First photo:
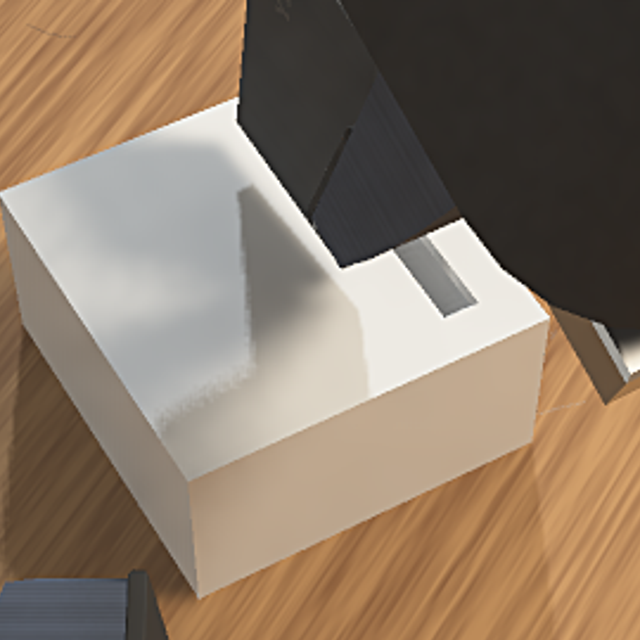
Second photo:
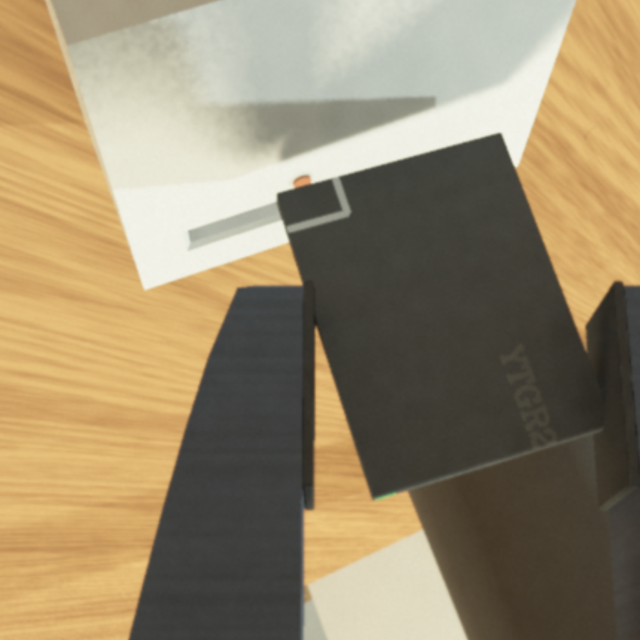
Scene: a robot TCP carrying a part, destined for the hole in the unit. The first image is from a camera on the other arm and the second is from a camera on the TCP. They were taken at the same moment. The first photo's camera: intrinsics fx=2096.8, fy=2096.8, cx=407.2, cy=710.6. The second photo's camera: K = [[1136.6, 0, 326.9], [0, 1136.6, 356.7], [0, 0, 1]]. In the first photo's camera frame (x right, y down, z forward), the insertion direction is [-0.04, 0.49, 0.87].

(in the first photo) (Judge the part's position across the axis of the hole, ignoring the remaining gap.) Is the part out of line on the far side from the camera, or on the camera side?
On the far side from the camera, 2.4 mm.
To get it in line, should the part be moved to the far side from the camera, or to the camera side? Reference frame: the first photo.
To the camera side, 2.4 mm.
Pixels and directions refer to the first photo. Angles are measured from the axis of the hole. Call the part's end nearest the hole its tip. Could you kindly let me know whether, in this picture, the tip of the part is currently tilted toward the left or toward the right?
The tip is tilted toward the left.
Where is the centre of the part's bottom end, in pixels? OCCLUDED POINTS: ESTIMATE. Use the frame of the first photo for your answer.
(295, 192)
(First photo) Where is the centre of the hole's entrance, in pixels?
(399, 232)
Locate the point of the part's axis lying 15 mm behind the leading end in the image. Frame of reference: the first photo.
(308, 95)
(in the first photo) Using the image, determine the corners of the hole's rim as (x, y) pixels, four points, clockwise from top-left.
(330, 164), (357, 153), (471, 301), (444, 314)
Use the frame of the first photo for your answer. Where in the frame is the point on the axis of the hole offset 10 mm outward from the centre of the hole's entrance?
(402, 169)
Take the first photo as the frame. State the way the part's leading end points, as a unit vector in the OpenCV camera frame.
[-0.13, 0.48, 0.87]
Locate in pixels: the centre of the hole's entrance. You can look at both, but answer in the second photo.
(301, 203)
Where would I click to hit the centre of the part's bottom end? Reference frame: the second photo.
(388, 165)
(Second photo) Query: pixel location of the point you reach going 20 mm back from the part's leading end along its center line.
(452, 346)
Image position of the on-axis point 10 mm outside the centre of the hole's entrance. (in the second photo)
(334, 282)
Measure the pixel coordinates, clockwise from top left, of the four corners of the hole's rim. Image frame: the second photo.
(188, 232), (411, 160), (408, 176), (191, 247)
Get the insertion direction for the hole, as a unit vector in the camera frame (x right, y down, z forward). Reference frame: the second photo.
[-0.36, -0.88, 0.32]
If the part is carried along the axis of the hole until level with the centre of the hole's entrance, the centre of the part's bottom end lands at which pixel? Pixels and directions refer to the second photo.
(375, 137)
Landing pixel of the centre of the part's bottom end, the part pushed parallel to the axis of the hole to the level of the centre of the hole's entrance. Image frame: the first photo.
(296, 213)
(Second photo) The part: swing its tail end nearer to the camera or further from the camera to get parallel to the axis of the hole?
Nearer
